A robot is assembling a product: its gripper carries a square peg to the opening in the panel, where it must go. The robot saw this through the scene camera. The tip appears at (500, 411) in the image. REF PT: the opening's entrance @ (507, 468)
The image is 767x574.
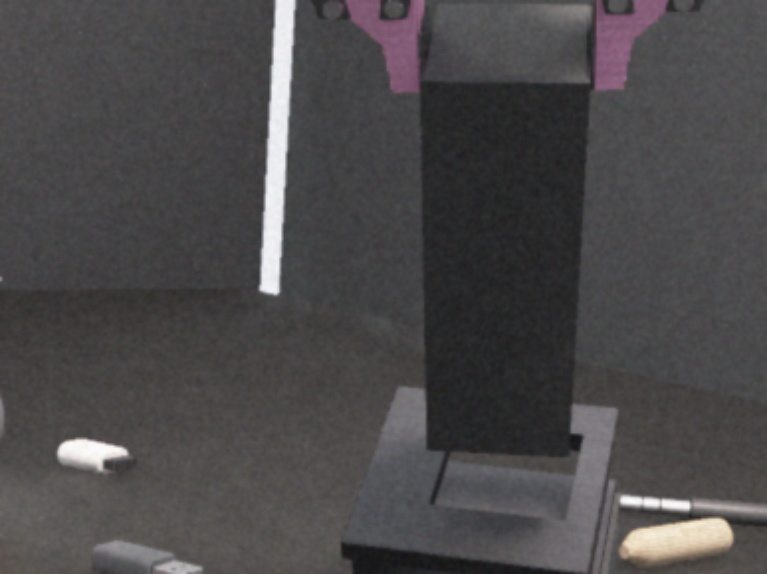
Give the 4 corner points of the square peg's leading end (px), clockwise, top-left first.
(441, 369), (567, 374), (564, 457), (431, 450)

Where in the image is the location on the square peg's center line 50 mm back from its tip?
(503, 273)

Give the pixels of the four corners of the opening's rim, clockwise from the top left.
(454, 420), (584, 434), (565, 520), (428, 504)

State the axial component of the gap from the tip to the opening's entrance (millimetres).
25.8 mm

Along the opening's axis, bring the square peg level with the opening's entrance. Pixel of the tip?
(501, 477)

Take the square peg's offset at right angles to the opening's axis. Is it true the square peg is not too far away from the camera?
Yes

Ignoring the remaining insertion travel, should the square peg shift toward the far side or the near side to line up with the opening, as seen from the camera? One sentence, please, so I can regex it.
It should shift toward the far side.

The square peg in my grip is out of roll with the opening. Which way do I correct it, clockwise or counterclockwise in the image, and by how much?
Clockwise, by 7°.

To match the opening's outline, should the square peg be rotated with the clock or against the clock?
with

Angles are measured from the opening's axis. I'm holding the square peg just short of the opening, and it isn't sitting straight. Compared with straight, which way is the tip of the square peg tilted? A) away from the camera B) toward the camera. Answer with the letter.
A

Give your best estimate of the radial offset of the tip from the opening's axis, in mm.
4.8 mm
